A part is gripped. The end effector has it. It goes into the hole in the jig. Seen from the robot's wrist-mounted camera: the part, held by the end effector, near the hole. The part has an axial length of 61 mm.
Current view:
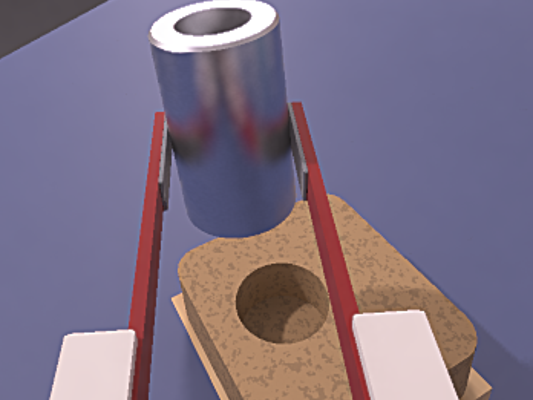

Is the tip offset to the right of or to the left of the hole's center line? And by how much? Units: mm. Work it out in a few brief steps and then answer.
Tip at (240, 198), hole at (281, 300)
Gap along the axis ≈ 57.4 mm
Pushed straight in, it lands at (253, 311)
Its miss has a component of 29.8 px to the left
Scale that way ≈ 2.63 px/mm
Offset = 29.8 / 2.63 = 11.3 mm
So: 11.3 mm left
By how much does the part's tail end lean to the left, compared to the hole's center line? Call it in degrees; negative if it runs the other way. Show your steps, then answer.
Tip at (240, 198)
50 mm back along its center line: (218, 58)
If it were straight, that would be at (225, 61)
The difference has a component of 6.8 px to the left
At about 3.61 px/mm, that's 6.8 / 3.61 = 1.9 mm
Its tail end leans asin(1.9 / 50) = 2° that way, so its tip points to the right
So: 2
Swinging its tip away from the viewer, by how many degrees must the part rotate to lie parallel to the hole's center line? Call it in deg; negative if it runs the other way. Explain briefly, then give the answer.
Tip at (240, 198)
50 mm back along its center line: (218, 58)
If it were straight, that would be at (225, 61)
The difference has a component of 4.7 px away from the viewer
At about 1.69 px/mm, that's 4.7 / 1.69 = 2.8 mm
Its tail end leans asin(2.8 / 50) = 3° that way, so its tip points toward the viewer
So: 3
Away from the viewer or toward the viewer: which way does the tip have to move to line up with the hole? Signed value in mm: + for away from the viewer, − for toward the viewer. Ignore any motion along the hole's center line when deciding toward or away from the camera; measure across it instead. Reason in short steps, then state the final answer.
Tip at (240, 198), hole at (281, 300)
Gap along the axis ≈ 57.4 mm
Pushed straight in, it lands at (253, 311)
Its miss has a component of 9.5 px toward the viewer
Scale that way ≈ 2.3 px/mm
Offset = 9.5 / 2.3 = 4.1 mm
So: 4.1
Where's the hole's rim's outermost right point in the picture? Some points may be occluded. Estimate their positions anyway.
(328, 297)
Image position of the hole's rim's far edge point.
(277, 263)
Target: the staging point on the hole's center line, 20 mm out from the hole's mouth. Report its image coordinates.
(279, 264)
